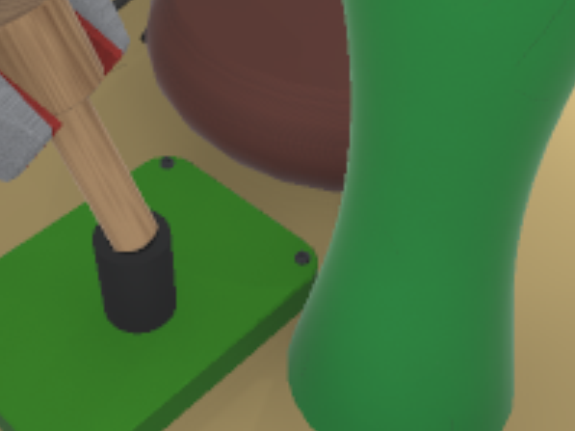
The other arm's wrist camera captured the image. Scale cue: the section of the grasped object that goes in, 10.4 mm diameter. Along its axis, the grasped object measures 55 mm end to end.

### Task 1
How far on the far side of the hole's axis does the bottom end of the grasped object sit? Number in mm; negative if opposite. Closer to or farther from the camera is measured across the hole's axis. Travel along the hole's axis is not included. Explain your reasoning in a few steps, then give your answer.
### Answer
Tip at (137, 239), hole at (131, 235)
Gap along the axis ≈ 6.7 mm
Pushed straight in, it lands at (139, 260)
Its miss has a component of 25.6 px toward the camera
Scale that way ≈ 3.41 px/mm
Offset = 25.6 / 3.41 = 7.5 mm
=> -7.5
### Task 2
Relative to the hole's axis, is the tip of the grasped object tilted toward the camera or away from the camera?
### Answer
Toward
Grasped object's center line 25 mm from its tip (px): (83, 143)
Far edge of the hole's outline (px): (129, 217)
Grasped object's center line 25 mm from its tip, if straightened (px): (126, 151)
